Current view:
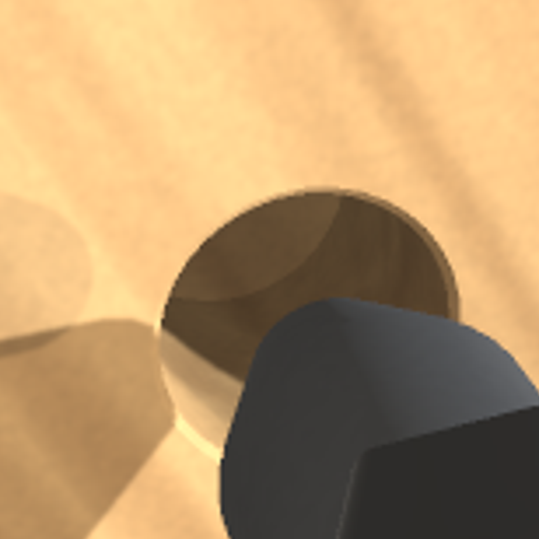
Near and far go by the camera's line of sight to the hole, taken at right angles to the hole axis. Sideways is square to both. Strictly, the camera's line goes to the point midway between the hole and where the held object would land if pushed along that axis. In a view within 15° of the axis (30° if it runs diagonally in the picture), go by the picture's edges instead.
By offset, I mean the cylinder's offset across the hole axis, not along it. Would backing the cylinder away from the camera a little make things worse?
No
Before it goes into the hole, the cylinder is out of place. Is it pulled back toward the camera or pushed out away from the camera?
Pulled back
